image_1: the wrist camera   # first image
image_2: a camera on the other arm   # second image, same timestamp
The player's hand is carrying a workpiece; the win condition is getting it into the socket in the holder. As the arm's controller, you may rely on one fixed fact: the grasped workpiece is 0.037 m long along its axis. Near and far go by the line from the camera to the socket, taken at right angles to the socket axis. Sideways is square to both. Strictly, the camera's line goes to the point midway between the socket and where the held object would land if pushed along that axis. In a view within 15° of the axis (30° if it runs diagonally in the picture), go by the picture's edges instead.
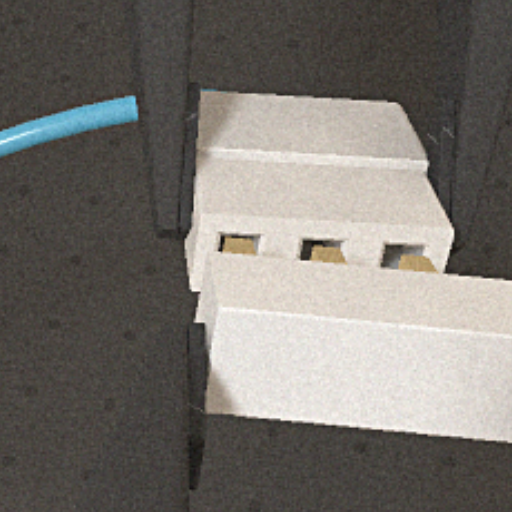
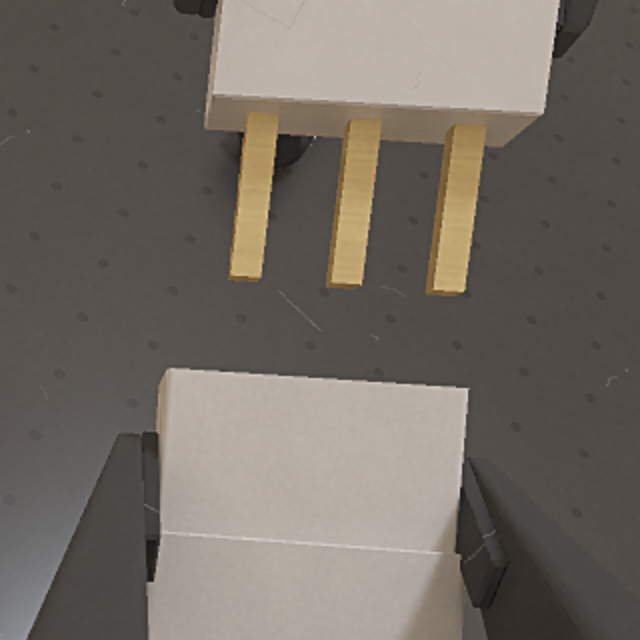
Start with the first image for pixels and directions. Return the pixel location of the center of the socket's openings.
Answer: (319, 260)
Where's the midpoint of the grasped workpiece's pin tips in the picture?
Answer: (323, 259)
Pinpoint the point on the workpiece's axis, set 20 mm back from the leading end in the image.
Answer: (348, 317)
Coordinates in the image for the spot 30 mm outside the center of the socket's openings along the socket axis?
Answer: (353, 369)
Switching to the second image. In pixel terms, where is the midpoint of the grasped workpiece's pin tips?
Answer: (343, 285)
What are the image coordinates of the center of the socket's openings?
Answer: (306, 387)
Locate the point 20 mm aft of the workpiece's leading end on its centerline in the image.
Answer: (364, 115)
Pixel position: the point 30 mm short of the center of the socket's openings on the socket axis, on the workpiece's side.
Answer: (325, 152)
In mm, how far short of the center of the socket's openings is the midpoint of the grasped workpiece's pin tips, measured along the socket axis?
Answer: 11.5 mm
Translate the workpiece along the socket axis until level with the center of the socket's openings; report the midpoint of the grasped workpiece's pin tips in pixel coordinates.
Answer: (335, 380)
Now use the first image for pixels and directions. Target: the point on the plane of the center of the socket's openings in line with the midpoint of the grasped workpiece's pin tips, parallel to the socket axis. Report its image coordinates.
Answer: (312, 222)
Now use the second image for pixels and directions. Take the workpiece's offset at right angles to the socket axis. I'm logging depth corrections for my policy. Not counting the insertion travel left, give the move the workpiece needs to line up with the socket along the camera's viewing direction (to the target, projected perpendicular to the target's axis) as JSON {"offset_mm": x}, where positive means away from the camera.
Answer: {"offset_mm": 5.3}
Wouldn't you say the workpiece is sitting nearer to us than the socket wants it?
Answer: Yes
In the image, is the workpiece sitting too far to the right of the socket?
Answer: Yes
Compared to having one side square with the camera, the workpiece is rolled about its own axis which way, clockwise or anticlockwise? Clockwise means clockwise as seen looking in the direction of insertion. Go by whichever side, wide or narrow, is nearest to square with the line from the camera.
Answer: anticlockwise
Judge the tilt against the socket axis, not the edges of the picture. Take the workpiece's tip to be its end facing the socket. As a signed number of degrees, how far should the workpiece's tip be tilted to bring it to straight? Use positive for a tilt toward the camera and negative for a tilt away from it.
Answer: +6°
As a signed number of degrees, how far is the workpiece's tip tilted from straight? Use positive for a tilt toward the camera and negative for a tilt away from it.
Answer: -6°
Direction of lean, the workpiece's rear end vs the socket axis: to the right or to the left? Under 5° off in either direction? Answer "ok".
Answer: ok
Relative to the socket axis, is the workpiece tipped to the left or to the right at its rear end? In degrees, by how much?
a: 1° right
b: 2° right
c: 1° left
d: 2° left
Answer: b
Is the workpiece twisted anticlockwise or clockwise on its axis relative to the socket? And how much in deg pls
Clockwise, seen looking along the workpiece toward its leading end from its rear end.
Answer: 2° clockwise
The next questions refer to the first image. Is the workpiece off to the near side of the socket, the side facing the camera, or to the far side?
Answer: near
